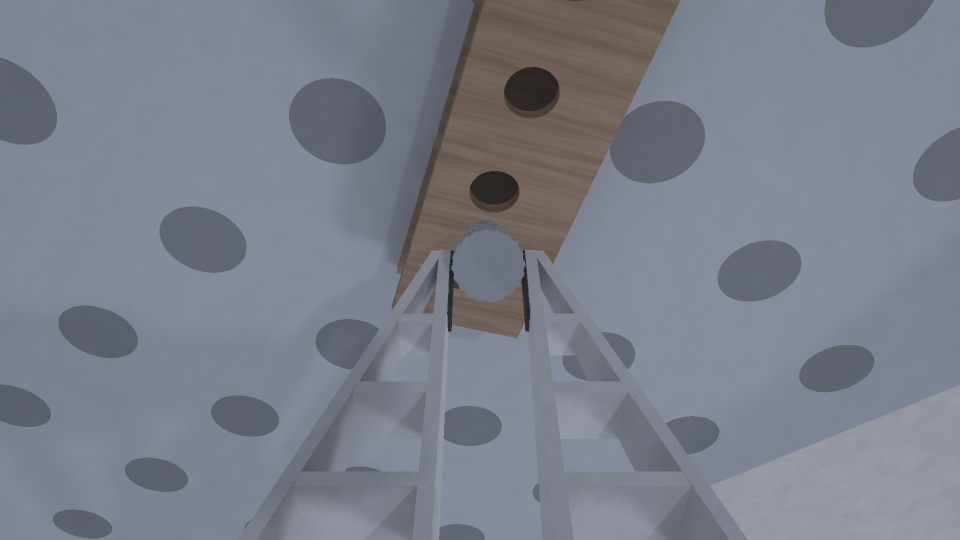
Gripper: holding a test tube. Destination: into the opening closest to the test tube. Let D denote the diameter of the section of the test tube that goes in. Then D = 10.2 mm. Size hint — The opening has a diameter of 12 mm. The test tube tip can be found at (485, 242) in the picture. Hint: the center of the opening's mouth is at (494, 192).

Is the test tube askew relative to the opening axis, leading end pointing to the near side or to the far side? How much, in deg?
far side, 32°

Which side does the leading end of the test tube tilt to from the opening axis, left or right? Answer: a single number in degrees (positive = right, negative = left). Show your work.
Leading end at (485, 242)
30 mm back along its center line: (487, 260)
If it were straight, that would be at (486, 338)
The difference has a component of 2.8 px right
At about 5.33 px/mm, that's 2.8 / 5.33 = 0.5 mm
Its tail end leans asin(0.5 / 30) = 1° that way, so its leading end points left
Final answer: -1

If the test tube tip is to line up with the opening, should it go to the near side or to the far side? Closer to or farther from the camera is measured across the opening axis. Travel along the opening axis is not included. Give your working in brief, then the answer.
Leading end at (485, 242), opening at (494, 192)
Gap along the axis ≈ 14.4 mm
Pushed straight in, it lands at (485, 204)
Its miss has a component of 12.6 px to the far side
Scale that way ≈ 3.45 px/mm
Offset = 12.6 / 3.45 = 3.7 mm
Final answer: near side
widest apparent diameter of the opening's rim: 50 px
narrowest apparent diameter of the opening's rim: 41 px
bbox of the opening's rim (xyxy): [469, 170, 519, 212]
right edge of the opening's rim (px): (519, 191)
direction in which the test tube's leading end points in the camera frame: [0.00, -0.15, 0.99]
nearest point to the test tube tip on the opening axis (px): (495, 228)
